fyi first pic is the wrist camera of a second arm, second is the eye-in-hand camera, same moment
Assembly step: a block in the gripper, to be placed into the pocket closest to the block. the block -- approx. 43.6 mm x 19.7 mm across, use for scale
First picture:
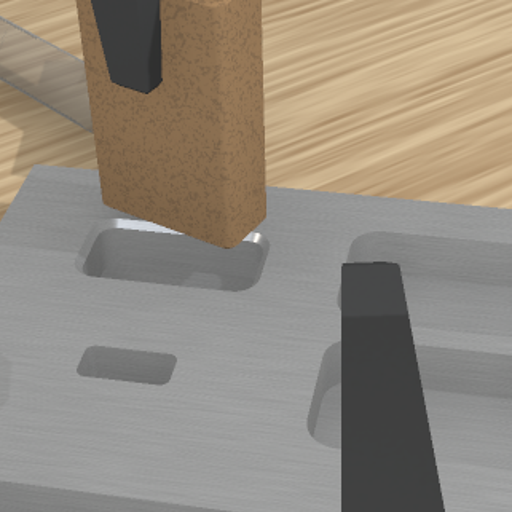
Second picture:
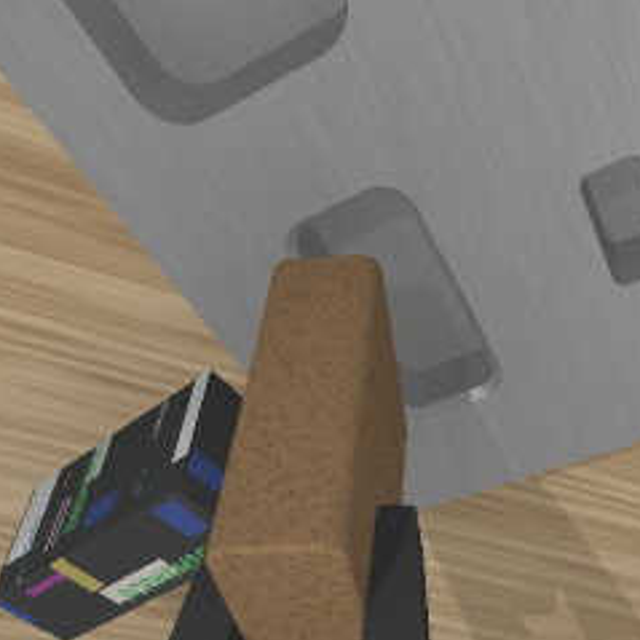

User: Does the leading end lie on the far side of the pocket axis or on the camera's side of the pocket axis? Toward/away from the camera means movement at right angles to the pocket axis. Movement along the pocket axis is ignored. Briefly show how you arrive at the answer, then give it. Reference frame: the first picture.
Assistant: The first picture: leading end at x=183, y=210, pocket at x=172, y=253
The second picture: leading end at x=346, y=355, pocket at x=400, y=317
Let g be the gap along the axis, d the offset away from the first picture's camera, and s the offset to the right in the first picture
s ≈ 4.0 mm
In the first picture it looks 11.5 mm out along the axis: 0.81 g + 0.59 d = 11.5
In the second picture it looks -9.9 mm across the axis (right is positive): -0.65 d - 0.76 s = -9.9
Solving: g = 6.5 mm, d = 10.6 mm
So: far side
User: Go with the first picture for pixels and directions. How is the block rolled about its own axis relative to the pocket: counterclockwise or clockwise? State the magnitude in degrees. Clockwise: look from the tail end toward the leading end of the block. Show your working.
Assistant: Across its leading end, its midline runs from x=121, y=188 to x=249, y=233
Matched to the pocket, that would run from x=109, y=202 to x=259, y=217
So it's rolled about 21° clockwise
So: clockwise, 21°
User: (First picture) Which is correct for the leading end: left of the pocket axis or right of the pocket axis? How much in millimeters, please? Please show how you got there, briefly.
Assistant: Leading end at x=183, y=210, pocket at x=172, y=253
Gap along the axis ≈ 6.5 mm
Pushed straight in, it lands at x=185, y=229
Its miss has a component of 14.6 px right
Scale that way ≈ 3.68 px/mm
Offset = 14.6 / 3.68 = 4.0 mm
So: right, 4.0 mm
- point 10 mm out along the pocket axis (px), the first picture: x=170, y=223
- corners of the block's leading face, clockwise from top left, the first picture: x=101, y=204, x=141, y=172, x=267, y=215, x=230, y=250
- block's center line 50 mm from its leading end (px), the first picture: x=170, y=38
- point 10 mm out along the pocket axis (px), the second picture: x=397, y=350
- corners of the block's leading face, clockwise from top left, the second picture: x=274, y=261, x=376, y=254, x=405, y=433, x=322, y=438
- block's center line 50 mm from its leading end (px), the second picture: x=318, y=552
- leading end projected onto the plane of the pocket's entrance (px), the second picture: x=349, y=335
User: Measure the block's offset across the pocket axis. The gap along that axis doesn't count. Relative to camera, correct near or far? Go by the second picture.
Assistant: Near
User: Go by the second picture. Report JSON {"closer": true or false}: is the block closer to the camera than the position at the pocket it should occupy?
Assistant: {"closer": false}
